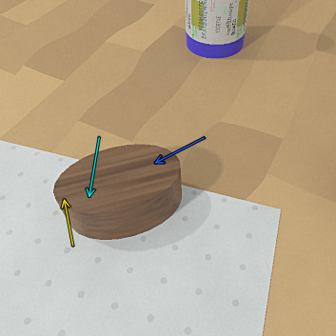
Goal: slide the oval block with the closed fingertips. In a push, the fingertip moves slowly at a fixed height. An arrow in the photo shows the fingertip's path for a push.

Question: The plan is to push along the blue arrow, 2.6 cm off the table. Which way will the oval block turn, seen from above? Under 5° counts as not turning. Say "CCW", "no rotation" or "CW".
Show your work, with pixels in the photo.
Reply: The push goes from [204, 137] to [155, 162].
In the photo, it goes mostly left.
The center of mass is at [122, 191]. Projected to the push's height, it's at [120, 181].
The push's line passes through the center of mass.
Pushing left, through the center of mass, slides it with almost no turn.
Answer: no rotation
